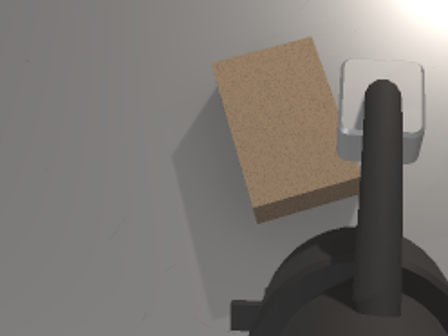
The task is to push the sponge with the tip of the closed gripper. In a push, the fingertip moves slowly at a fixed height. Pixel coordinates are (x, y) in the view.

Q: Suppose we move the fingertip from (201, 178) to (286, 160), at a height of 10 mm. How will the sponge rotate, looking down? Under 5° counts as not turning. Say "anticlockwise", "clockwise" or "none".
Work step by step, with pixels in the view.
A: In the view, it goes mostly right.
The center of mass is at (285, 128).
The push's line passes below the center of mass.
Pushing right, below the center of mass, turns it counterclockwise.
Answer: anticlockwise
